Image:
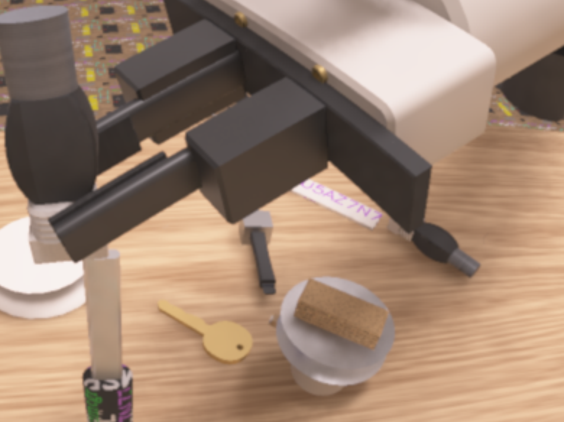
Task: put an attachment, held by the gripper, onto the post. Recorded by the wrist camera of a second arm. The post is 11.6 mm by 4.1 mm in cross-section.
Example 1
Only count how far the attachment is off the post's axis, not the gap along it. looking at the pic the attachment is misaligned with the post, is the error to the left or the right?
to the left
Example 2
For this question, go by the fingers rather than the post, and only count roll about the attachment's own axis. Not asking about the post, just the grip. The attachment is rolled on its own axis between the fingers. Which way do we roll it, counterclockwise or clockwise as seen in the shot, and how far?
Counterclockwise, 24°
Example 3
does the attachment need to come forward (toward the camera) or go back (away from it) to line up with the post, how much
back, 12.0 mm
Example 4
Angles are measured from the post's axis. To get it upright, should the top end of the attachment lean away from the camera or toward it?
toward
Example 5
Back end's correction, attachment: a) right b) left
a
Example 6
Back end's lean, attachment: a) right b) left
b
